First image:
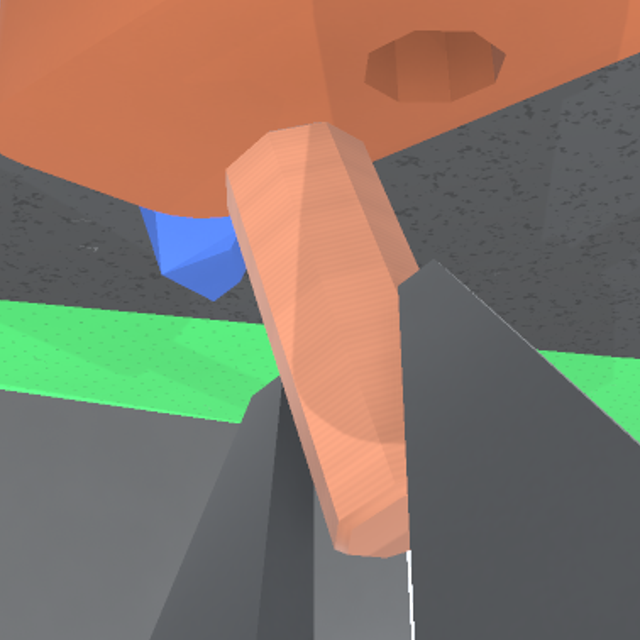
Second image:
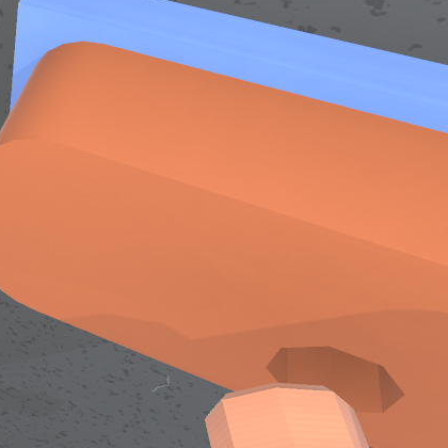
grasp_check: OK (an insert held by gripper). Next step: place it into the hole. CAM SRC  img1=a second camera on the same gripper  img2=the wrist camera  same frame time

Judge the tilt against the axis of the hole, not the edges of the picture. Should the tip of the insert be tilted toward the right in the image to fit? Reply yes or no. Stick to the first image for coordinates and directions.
yes
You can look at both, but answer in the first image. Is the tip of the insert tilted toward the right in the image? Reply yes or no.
no
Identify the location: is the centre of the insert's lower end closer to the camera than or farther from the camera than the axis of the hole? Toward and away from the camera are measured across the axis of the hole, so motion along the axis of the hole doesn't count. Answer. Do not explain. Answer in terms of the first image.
closer
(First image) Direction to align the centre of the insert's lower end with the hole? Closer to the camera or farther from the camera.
farther
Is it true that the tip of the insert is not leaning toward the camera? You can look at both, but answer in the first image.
Yes
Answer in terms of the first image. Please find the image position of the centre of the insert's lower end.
(292, 168)
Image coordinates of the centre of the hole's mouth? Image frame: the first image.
(433, 68)
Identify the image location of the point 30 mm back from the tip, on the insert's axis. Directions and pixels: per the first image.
(374, 388)
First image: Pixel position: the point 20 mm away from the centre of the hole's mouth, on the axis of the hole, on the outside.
(445, 214)
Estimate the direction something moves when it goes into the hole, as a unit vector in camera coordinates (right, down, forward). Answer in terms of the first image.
[-0.03, -0.90, 0.44]
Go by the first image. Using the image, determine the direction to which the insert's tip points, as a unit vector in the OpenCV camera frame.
[-0.31, -0.74, 0.60]
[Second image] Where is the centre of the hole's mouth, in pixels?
(331, 380)
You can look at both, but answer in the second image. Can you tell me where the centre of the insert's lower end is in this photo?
(274, 406)
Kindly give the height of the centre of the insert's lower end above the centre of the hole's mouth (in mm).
14 mm
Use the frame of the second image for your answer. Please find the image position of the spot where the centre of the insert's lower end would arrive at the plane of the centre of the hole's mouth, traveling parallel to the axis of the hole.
(277, 308)
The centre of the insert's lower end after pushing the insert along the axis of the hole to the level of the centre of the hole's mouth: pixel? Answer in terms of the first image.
(291, 65)
